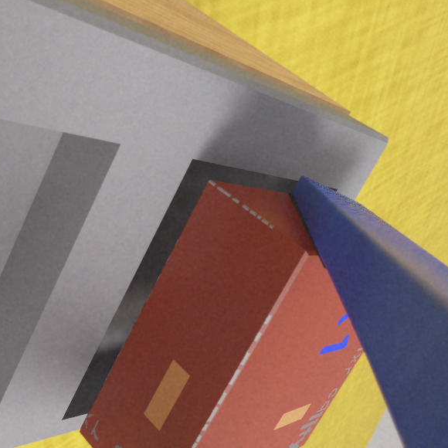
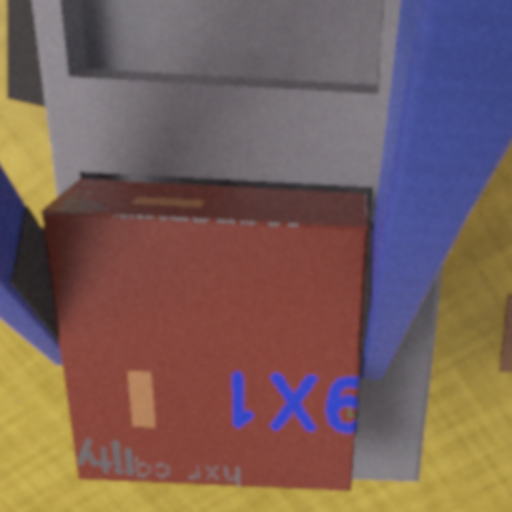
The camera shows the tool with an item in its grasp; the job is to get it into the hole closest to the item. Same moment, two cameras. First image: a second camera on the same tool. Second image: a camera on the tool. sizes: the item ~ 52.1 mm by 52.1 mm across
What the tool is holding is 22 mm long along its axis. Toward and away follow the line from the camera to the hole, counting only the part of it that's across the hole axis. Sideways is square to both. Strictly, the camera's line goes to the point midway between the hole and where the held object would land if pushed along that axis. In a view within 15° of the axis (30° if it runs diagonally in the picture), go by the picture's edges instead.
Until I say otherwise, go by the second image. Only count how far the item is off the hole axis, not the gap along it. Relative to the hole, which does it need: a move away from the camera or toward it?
away

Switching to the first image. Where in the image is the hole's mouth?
[215, 291]

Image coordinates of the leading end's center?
[226, 303]

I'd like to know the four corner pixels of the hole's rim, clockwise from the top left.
[192, 158], [337, 189], [230, 376], [61, 420]

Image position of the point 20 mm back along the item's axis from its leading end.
[299, 366]

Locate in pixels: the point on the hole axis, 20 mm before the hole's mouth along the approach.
[286, 352]

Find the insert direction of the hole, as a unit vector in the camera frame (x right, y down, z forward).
[-0.68, -0.52, 0.51]

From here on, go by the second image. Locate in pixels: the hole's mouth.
[229, 313]

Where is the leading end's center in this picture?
[227, 317]

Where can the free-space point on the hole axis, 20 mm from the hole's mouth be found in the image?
[215, 357]

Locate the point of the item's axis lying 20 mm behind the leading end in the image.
[211, 361]

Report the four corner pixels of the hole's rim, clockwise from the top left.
[79, 171], [372, 186], [356, 433], [107, 423]

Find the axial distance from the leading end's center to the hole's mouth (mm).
4 mm

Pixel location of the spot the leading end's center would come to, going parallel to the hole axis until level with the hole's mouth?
[229, 308]

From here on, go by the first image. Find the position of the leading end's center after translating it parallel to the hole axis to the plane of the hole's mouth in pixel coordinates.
[212, 291]

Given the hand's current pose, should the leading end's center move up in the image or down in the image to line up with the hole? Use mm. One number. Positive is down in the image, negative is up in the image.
0

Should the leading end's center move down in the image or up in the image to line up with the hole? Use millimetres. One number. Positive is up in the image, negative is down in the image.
0
